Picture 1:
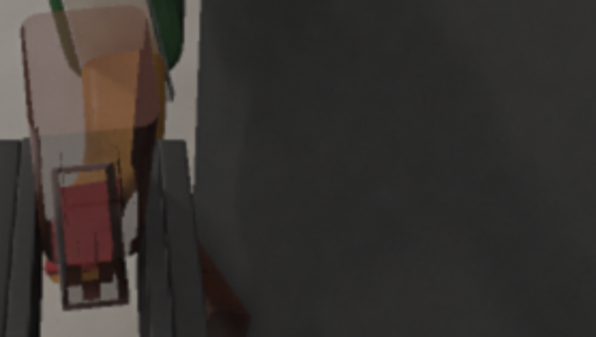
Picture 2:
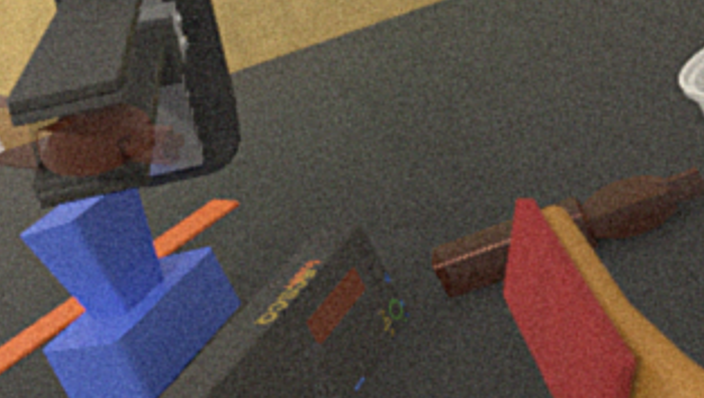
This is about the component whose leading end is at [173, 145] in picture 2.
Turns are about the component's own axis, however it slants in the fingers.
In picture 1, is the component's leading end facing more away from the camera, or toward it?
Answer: Away
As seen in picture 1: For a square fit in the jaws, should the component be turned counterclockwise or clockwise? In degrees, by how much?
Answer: Clockwise, 6°
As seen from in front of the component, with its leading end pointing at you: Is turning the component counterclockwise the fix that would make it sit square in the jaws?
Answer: Yes
